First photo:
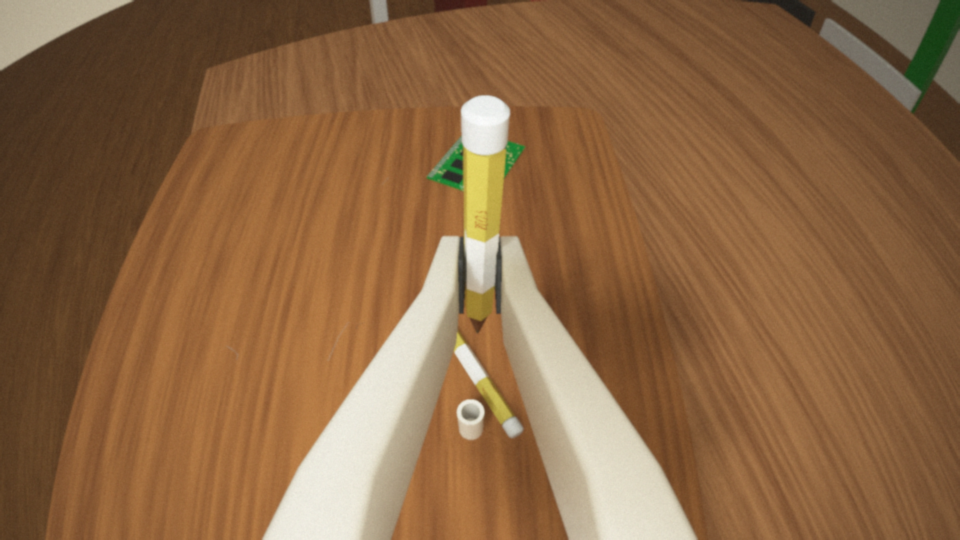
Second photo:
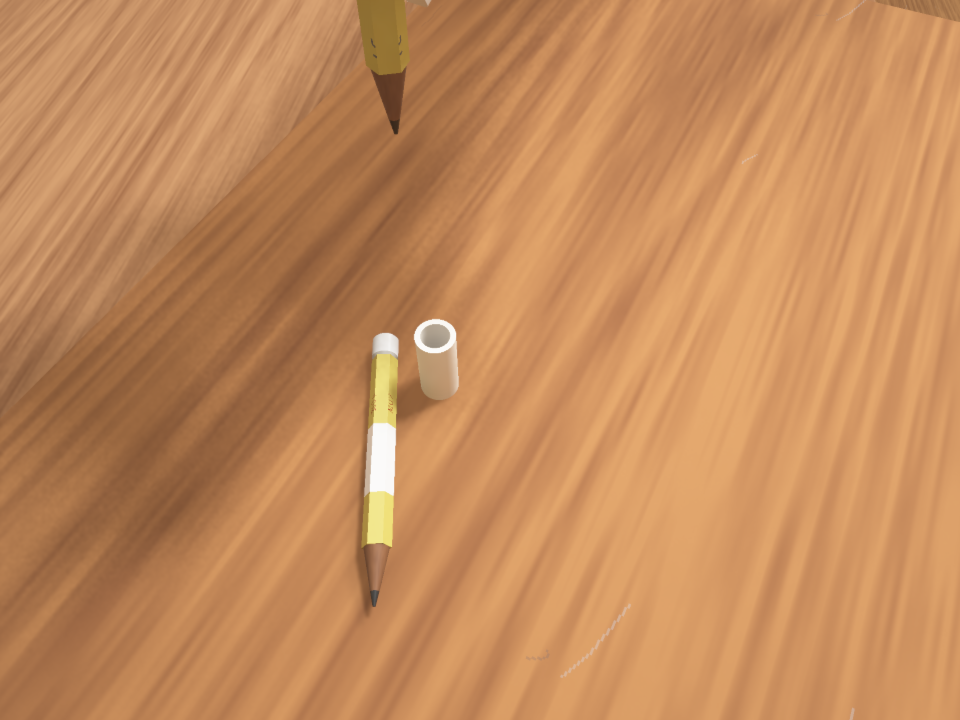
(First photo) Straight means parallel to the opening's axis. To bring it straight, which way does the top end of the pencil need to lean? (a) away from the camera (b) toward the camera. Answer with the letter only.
a
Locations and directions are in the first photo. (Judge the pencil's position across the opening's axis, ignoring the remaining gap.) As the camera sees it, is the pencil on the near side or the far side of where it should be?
the far side
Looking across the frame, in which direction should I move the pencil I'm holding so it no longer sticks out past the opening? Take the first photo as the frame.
To the left.
